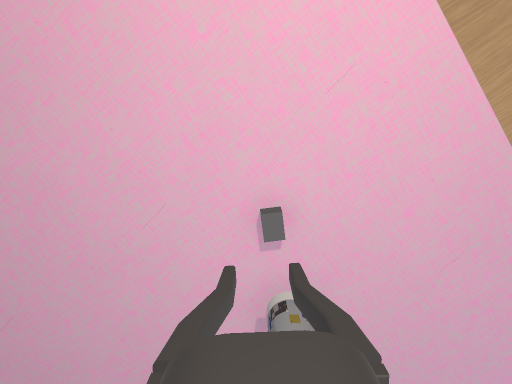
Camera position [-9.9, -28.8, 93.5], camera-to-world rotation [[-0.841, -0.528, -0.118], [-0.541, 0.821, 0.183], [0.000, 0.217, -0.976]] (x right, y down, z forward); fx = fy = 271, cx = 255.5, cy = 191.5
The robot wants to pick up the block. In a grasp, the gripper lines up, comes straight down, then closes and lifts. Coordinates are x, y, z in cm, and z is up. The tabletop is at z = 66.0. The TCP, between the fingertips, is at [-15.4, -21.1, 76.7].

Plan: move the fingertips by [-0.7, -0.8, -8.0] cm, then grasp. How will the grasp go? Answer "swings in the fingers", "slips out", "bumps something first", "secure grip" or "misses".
misses

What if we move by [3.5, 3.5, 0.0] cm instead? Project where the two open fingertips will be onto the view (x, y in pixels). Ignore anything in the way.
[165, 288] and [218, 285]

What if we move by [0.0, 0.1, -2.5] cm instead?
[237, 259] and [284, 257]

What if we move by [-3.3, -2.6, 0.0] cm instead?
[298, 269] and [351, 267]

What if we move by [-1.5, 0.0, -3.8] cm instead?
[254, 260] and [298, 258]

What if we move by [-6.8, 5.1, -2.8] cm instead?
[274, 344] and [317, 342]

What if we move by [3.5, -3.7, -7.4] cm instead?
[230, 182] and [270, 181]

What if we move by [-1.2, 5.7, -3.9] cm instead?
[216, 308] and [257, 307]

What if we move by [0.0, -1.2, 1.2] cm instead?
[244, 270] and [302, 268]
